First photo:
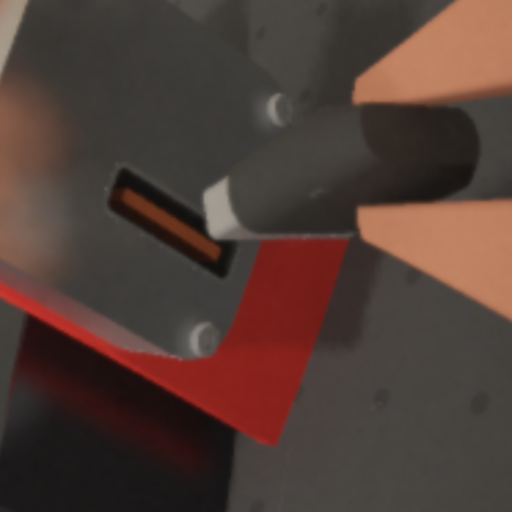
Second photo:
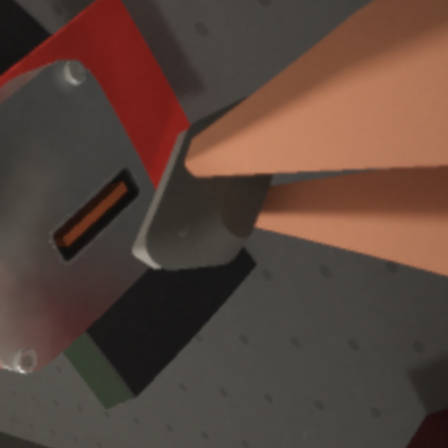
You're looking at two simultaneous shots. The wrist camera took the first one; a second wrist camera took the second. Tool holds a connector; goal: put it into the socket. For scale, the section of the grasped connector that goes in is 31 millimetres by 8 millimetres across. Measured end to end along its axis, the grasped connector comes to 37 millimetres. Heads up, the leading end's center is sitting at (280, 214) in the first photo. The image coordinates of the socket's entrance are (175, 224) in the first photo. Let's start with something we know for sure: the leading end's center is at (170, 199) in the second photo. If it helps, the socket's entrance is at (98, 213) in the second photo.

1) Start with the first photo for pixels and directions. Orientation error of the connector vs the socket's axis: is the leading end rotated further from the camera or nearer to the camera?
further
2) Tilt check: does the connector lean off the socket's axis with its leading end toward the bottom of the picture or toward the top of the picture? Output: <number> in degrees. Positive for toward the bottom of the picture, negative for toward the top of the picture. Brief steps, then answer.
Leading end at (280, 214)
30 mm back along its center line: (393, 150)
If it were straight, that would be at (410, 209)
The difference has a component of 59.4 px toward the top of the picture
At about 7.37 px/mm, that's 59.4 / 7.37 = 8.1 mm
Its tail end leans asin(8.1 / 30) = 16° that way, so its leading end points toward the bottom of the picture
=> +16
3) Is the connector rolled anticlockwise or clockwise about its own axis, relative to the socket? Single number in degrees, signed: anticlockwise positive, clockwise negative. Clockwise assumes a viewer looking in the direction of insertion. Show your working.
Across its leading end, its midline runs from (275, 190) to (284, 239)
Matched to the socket, that would run from (284, 193) to (276, 236)
So it's rolled about 25° anticlockwise
=> +25
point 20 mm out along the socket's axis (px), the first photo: (241, 222)
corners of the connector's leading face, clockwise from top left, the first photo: (201, 189), (343, 191), (352, 238), (209, 239)
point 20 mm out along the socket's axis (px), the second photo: (147, 210)
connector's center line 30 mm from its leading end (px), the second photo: (235, 179)
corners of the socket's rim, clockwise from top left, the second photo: (50, 235), (127, 165), (141, 192), (65, 264)
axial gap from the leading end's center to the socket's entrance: 28.5 mm
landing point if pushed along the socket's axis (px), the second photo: (97, 205)
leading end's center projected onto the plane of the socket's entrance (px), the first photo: (182, 218)
